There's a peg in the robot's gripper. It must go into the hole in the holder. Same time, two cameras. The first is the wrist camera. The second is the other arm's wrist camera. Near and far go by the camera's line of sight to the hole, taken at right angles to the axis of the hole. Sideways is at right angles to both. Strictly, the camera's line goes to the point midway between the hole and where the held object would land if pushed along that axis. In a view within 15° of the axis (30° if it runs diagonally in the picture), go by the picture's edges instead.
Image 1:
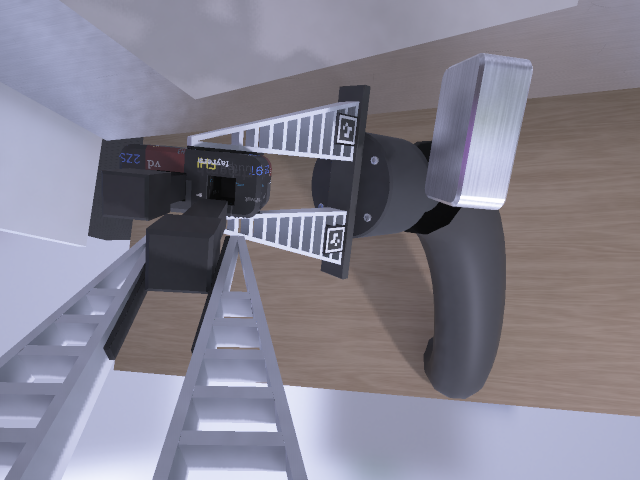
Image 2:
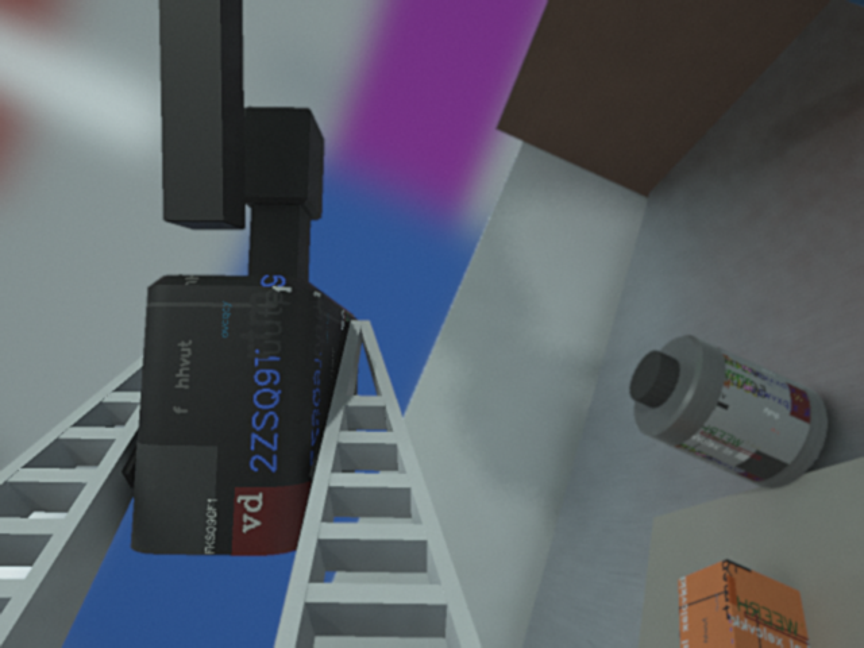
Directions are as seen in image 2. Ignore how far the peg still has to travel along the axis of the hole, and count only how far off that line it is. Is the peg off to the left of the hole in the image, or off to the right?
It's off to the left.
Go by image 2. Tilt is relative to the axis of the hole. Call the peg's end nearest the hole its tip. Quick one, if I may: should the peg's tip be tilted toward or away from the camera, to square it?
Toward
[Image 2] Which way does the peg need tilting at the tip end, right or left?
Left
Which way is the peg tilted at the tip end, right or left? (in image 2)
Right
